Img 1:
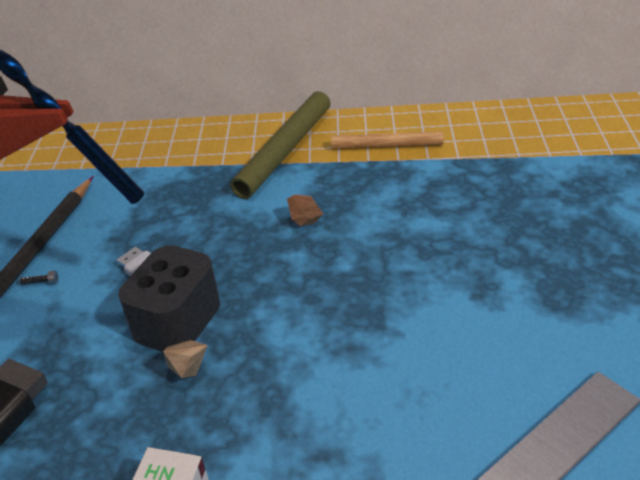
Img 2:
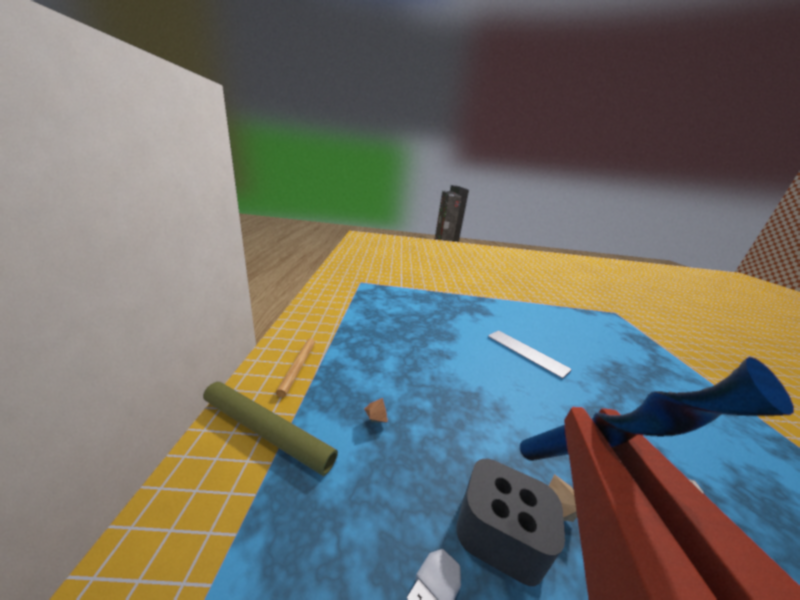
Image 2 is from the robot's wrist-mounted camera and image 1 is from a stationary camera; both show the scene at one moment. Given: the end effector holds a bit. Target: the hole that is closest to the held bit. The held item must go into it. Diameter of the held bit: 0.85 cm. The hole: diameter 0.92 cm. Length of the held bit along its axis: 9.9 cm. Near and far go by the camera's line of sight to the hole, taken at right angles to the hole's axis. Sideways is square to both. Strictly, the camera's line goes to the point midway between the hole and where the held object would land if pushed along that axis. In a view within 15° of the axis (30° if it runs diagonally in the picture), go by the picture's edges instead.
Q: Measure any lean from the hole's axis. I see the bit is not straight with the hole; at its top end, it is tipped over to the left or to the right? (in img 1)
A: It is tipped to the left.
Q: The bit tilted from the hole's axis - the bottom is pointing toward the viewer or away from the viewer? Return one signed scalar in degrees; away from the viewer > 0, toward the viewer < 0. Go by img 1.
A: -19
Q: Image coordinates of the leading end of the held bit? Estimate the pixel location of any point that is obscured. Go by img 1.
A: x=138, y=198
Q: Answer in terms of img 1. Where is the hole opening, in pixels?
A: x=159, y=266
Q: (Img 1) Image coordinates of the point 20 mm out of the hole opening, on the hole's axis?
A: x=151, y=236
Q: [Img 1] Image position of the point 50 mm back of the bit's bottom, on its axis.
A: x=62, y=120
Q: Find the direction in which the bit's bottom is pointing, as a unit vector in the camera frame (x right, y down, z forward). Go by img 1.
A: [0.59, 0.68, 0.44]
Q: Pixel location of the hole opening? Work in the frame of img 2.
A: x=500, y=508
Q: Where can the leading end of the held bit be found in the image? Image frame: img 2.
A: x=528, y=449
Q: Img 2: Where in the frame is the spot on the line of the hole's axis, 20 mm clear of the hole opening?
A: x=511, y=483
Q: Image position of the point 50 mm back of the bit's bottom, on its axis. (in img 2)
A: x=589, y=433
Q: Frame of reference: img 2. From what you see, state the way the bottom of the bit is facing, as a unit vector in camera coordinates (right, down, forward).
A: [0.03, 0.54, 0.84]
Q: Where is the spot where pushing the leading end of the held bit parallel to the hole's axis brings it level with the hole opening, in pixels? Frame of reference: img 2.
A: x=502, y=510
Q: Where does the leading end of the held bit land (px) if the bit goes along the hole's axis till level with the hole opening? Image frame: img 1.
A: x=157, y=266
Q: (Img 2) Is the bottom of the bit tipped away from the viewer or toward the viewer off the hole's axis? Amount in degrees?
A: Away, 30°
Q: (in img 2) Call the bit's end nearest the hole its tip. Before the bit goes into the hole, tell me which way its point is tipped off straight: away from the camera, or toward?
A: Away
